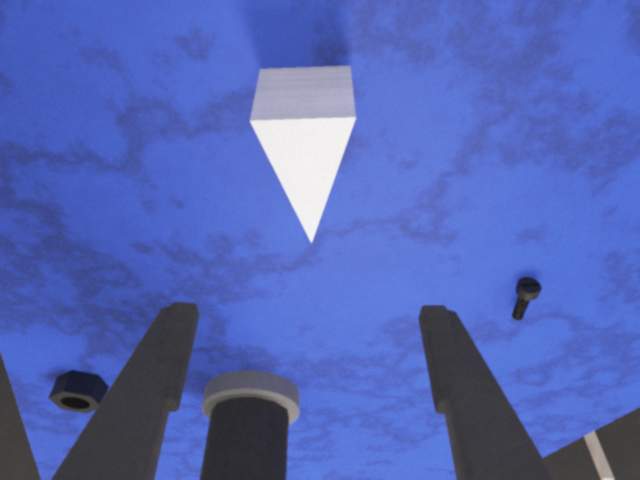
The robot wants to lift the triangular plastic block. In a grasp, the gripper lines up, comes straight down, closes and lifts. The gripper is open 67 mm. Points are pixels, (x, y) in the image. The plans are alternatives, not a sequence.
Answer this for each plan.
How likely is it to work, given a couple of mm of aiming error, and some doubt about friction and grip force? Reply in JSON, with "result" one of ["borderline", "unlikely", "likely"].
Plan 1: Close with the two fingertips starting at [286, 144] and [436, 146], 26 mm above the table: {"result": "unlikely"}
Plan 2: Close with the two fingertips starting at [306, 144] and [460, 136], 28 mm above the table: {"result": "unlikely"}
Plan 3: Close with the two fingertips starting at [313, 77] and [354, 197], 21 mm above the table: {"result": "borderline"}
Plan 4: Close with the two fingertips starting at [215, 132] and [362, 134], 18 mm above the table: {"result": "likely"}
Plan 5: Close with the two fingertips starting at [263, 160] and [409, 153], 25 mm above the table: {"result": "likely"}
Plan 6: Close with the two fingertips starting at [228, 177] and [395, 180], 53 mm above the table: {"result": "unlikely"}
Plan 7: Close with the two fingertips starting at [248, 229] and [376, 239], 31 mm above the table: {"result": "unlikely"}
